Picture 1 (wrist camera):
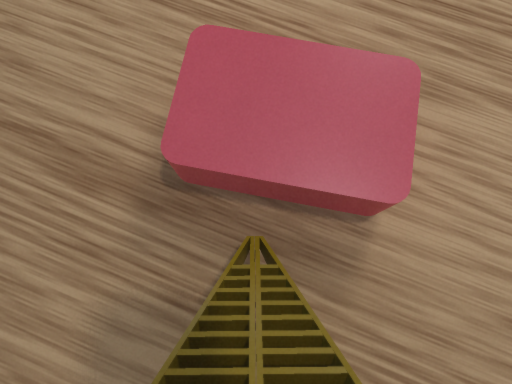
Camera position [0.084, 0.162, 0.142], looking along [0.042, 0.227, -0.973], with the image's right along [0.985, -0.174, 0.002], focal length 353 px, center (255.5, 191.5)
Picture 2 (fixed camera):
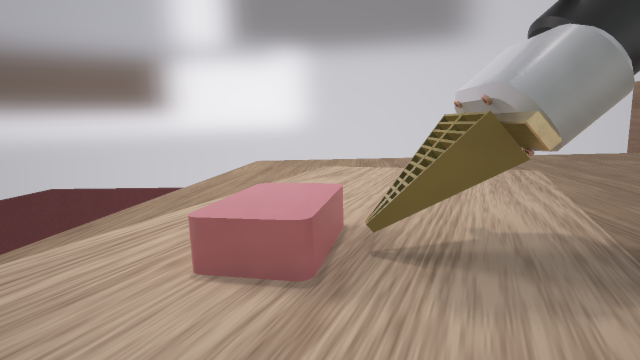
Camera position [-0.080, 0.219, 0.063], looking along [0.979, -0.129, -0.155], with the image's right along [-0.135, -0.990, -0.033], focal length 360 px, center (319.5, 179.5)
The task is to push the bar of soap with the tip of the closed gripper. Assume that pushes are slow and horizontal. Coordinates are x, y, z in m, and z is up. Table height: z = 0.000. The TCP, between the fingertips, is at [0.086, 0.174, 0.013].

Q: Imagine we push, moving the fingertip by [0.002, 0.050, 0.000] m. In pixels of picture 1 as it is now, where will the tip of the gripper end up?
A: [237, 116]

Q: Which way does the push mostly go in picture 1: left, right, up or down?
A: up

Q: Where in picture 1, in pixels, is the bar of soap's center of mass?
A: [290, 123]

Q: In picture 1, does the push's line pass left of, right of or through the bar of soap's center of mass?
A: Left of it

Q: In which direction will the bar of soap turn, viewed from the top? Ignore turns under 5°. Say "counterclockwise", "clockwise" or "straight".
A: clockwise

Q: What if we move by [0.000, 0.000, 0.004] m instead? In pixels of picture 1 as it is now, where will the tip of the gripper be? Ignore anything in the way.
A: [254, 240]

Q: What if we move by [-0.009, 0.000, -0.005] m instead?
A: [232, 246]

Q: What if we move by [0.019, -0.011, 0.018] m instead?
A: [319, 260]

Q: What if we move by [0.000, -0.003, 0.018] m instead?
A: [256, 244]
